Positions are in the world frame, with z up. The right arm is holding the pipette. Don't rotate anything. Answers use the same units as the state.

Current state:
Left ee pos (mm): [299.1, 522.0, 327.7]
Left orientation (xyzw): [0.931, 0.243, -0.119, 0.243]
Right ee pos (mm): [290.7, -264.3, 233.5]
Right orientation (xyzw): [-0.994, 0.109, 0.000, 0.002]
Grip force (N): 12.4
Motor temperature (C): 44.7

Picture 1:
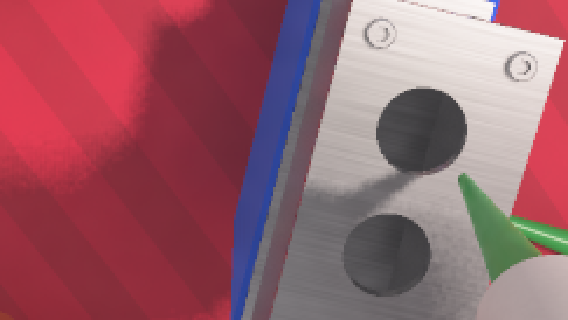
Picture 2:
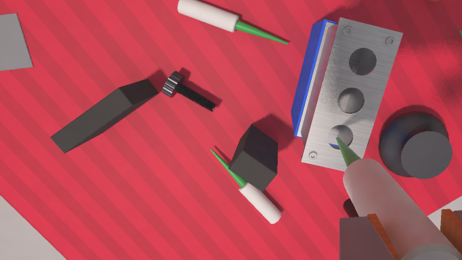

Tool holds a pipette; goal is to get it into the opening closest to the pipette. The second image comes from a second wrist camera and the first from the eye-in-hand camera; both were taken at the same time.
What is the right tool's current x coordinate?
290.7
